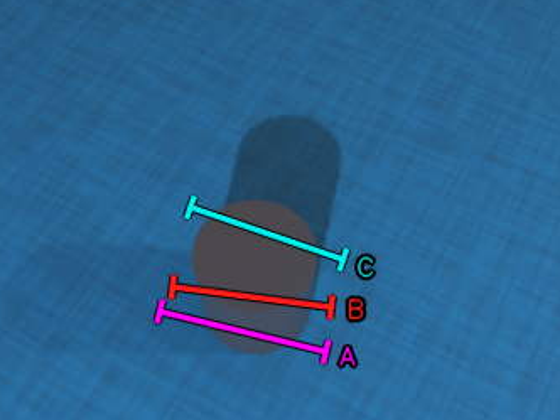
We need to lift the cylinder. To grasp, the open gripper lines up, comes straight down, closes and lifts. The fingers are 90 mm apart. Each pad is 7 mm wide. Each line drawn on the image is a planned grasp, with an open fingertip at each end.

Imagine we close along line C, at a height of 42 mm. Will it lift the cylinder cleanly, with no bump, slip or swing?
No.
